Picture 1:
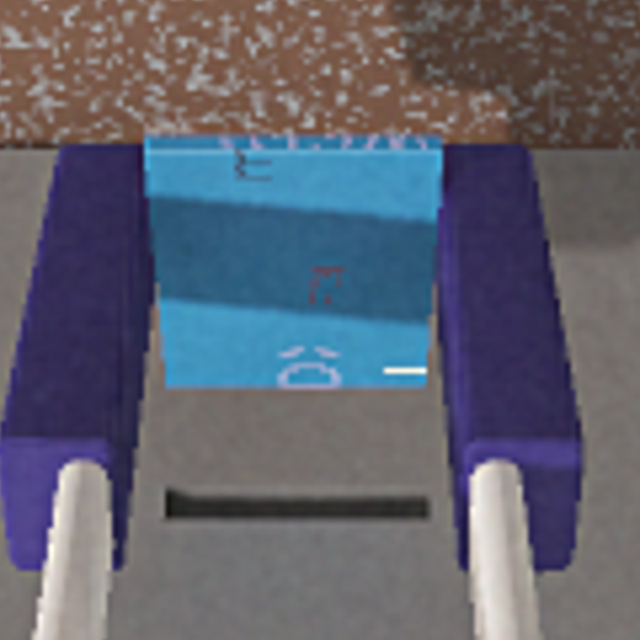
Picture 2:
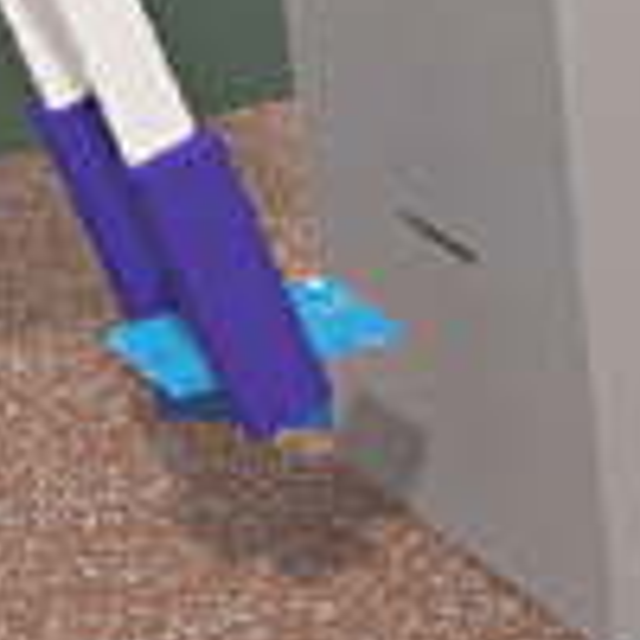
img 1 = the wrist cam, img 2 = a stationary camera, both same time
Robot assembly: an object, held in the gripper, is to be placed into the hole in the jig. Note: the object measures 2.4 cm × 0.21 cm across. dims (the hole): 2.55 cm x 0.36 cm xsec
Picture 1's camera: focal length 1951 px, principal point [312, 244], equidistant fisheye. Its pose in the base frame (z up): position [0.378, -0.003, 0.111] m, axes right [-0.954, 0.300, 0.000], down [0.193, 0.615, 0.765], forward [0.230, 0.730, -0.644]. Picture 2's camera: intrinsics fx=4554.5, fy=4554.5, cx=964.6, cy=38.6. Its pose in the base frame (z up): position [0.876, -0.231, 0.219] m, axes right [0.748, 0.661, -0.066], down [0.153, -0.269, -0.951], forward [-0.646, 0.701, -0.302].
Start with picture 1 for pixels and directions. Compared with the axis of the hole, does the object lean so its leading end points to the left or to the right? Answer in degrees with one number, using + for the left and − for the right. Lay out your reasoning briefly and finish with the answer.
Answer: Leading end at [295, 377]
30 mm back along its center line: [293, 159]
If it were straight, that would be at [293, 159]
The difference has a component of 0.0 px to the left
At about 12.32 px/mm, that's 0.0 / 12.32 = 0.0 mm
Its rear end leans asin(0.0 / 30) = 0° that way
So: 0

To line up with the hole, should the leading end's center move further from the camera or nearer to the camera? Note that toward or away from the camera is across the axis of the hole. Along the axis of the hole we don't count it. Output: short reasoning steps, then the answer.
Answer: Picture 1: leading end at [295, 377], hole at [297, 503]
Picture 2: leading end at [362, 306], hole at [436, 241]
Let g be the gap along the axis, d the offset away from picture 1's camera, and s the offset to the right in picture 1
s ≈ 0.0 mm
In picture 1 it looks 11.7 mm out along the axis: 0.54 g + 0.84 d = 11.7
In picture 2 it looks 11.7 mm out along the axis: 0.93 g + 0.13 d + 0.34 s = 11.7
Solving: g = 11.7 mm, d = 6.4 mm
So: Nearer
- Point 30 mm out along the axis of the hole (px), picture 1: [294, 310]
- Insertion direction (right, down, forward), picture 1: [0.00, 0.64, 0.76]
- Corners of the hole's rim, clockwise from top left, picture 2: [396, 205], [475, 254], [477, 279], [399, 229]
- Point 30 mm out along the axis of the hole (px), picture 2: [230, 294]
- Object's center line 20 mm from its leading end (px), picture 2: [224, 342]
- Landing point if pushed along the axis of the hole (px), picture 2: [441, 285]
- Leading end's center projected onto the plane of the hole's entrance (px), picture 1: [296, 448]

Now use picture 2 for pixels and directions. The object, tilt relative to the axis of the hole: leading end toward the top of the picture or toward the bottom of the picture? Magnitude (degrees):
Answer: 0°
